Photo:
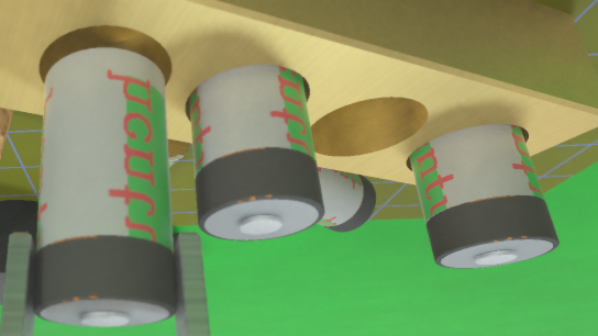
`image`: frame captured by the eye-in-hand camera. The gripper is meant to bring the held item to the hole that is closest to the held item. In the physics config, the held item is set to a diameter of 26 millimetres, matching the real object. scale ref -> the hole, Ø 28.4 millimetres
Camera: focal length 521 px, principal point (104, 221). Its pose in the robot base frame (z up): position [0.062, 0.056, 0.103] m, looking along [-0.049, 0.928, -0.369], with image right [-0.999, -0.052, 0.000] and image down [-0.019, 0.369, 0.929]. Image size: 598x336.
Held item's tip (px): (104, 86)
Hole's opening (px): (105, 72)
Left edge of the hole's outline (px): (39, 72)
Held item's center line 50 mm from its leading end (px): (104, 315)
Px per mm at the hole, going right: 4.7
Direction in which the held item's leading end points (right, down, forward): [0.00, -0.93, 0.37]
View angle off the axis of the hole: 52°
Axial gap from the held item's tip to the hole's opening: 1.7 mm
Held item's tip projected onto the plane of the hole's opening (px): (104, 80)
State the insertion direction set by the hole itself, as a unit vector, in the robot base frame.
[0.00, 0.00, -1.00]
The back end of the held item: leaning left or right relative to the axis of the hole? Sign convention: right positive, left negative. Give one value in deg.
0
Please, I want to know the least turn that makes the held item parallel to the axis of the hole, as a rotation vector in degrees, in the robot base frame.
[0, 0, 0]
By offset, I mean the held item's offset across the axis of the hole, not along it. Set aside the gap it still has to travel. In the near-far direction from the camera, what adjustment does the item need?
Move it nearer the camera.
